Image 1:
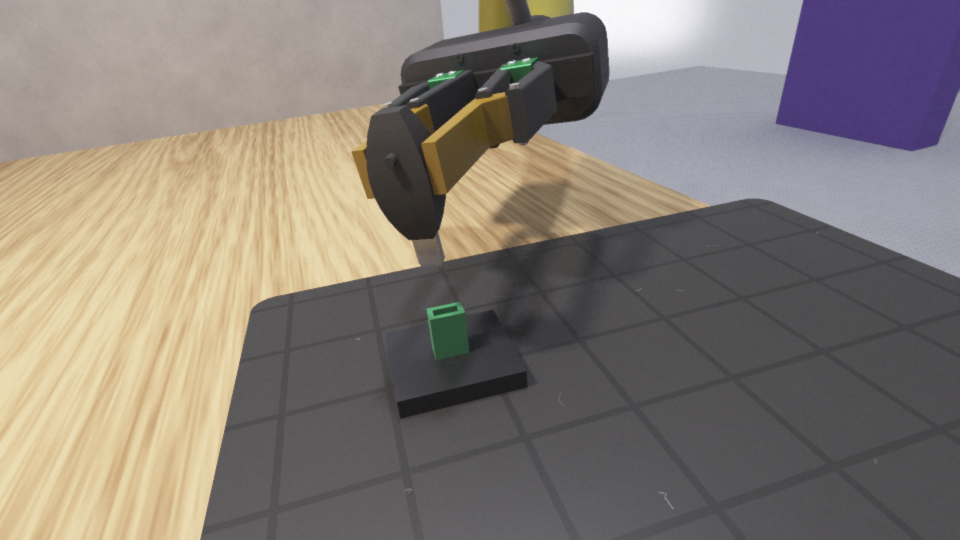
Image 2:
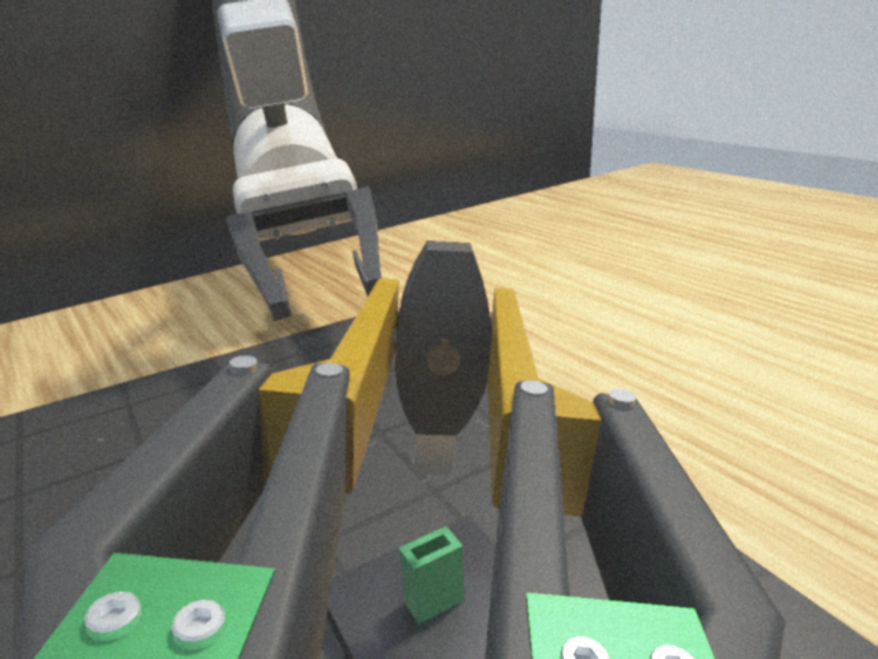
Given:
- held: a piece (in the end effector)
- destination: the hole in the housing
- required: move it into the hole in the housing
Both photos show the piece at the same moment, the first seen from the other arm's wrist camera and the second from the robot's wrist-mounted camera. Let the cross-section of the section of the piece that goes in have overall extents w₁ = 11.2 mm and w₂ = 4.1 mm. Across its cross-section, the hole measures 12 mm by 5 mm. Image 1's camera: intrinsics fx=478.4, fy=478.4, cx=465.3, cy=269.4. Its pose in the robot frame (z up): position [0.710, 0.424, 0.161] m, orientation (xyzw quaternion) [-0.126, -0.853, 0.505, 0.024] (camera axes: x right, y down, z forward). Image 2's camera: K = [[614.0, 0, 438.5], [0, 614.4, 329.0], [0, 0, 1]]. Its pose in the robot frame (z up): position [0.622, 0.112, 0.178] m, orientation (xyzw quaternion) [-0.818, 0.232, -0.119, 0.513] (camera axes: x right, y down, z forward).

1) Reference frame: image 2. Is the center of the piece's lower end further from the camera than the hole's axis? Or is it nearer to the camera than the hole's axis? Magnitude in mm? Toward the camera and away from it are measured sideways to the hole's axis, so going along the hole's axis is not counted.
3.1 mm further

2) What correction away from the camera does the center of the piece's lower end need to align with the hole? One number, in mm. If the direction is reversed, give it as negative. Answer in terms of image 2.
-3.1

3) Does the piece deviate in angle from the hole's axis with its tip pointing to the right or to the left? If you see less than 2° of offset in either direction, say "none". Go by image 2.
Left

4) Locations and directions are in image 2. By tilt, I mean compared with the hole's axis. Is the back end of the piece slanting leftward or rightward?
It slants rightward.

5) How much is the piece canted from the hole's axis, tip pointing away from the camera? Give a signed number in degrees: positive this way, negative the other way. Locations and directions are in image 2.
-3

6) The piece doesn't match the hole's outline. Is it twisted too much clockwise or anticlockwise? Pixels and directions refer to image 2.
clockwise

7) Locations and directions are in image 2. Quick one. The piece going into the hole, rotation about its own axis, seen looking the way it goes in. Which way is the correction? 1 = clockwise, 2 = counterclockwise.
2

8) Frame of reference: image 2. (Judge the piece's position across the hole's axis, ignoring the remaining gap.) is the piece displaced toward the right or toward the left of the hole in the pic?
toward the right

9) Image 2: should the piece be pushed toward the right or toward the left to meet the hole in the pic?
toward the left
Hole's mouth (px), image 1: (445, 310)
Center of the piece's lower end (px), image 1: (433, 265)
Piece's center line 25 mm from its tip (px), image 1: (418, 214)
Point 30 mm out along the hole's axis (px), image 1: (438, 254)
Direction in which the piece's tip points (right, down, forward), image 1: [0.21, 0.84, 0.50]
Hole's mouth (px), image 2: (430, 546)
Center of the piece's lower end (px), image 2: (432, 471)
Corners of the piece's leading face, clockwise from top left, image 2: (417, 468), (446, 469), (447, 475), (417, 474)
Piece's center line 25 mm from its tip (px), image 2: (438, 397)
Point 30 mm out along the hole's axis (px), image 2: (425, 469)
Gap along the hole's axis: 26.4 mm
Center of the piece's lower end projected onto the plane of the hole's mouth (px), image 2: (436, 538)
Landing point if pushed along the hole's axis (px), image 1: (439, 314)
